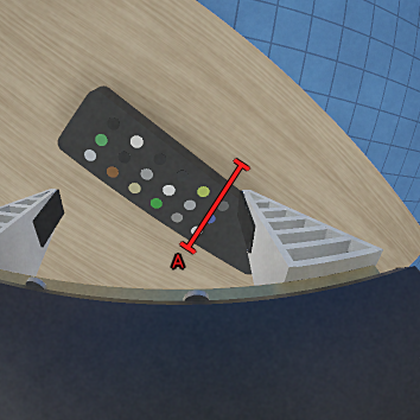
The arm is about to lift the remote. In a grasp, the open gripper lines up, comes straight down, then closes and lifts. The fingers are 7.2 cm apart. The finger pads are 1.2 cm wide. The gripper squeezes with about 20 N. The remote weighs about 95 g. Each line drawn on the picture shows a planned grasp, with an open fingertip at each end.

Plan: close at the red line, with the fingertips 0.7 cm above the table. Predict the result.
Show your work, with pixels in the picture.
Open fingertips: [187, 247] and [241, 164]
Way in: clear.
The fingers overlap it by 1.0 cm from their tips.
Width at the pads: 4.6 cm
Once gripped, the pads press on it about 10° from head-on.
Weight: about 95 g
Center of mass: [184, 194], 2.2 cm horizontally from the middle of where it's gripped
The pads can hold that.
Answer: It's held firmly, and lifts cleanly.
